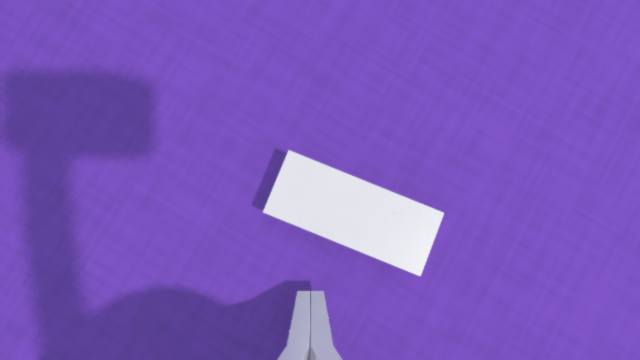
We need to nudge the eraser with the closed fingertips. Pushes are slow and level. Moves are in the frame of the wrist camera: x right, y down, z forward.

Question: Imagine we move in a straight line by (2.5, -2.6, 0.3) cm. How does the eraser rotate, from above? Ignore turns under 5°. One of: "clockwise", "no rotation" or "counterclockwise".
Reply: counterclockwise
